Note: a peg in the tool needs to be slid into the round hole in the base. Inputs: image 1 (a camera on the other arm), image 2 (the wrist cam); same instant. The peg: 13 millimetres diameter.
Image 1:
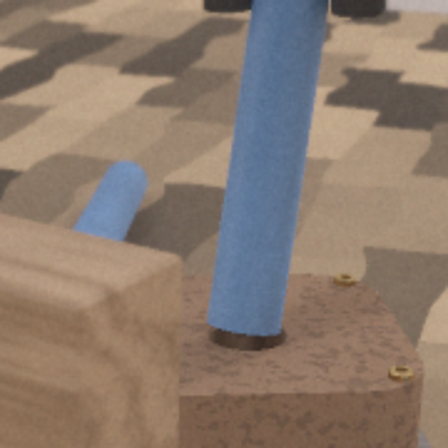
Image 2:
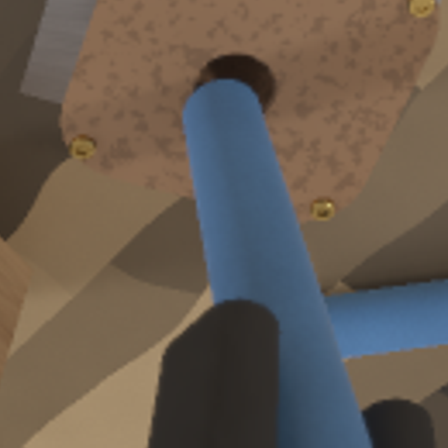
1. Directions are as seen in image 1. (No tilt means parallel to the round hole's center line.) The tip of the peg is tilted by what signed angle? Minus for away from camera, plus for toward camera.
+11°

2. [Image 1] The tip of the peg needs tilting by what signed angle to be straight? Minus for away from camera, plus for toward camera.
-11°

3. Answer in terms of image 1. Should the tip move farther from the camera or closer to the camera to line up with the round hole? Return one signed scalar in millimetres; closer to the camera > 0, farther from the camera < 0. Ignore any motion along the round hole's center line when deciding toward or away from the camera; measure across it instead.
-4

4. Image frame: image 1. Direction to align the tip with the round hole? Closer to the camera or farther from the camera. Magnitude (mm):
4 mm farther
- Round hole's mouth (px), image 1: (246, 335)
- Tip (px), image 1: (243, 326)
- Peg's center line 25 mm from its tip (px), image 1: (264, 185)
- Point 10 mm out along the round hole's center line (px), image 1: (249, 282)
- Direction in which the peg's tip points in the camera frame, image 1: [-0.14, 0.98, 0.16]
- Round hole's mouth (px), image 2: (235, 88)
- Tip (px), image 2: (221, 114)
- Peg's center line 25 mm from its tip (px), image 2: (245, 210)
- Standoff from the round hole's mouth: 3 mm
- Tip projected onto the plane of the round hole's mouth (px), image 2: (222, 102)
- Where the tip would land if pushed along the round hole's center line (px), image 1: (242, 342)
